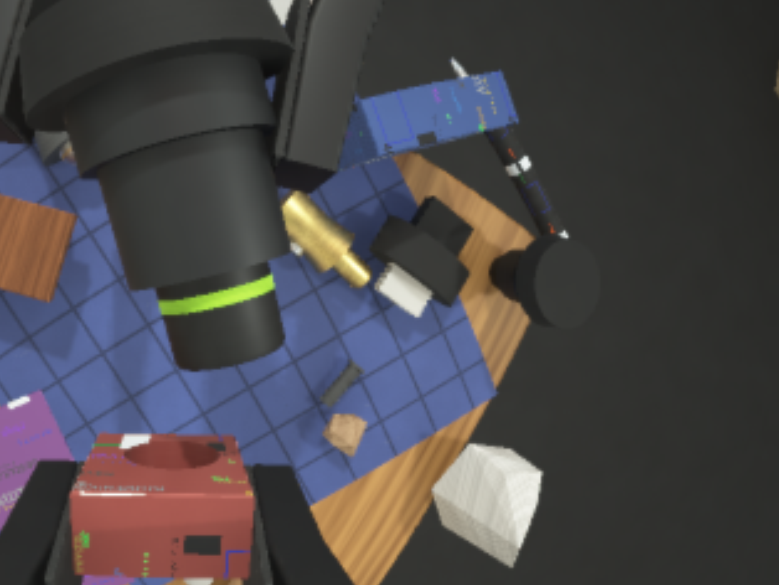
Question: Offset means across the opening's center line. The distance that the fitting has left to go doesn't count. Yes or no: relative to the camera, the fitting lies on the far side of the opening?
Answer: No
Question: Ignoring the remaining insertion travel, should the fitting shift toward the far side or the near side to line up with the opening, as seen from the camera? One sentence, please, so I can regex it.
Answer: It should shift toward the far side.
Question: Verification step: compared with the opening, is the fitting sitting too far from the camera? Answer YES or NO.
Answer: NO
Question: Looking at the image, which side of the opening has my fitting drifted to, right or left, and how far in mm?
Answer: Right, 12 mm
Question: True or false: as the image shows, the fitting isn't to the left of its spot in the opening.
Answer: True
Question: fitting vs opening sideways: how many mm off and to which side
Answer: 12 mm, right
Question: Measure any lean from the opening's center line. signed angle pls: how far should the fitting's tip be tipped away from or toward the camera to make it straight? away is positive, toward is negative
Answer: -5.0°
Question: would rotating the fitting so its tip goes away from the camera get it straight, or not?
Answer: no
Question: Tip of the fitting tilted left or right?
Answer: Right
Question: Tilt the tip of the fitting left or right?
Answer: Left
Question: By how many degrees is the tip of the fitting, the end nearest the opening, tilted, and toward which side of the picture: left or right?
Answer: 15.3° to the right
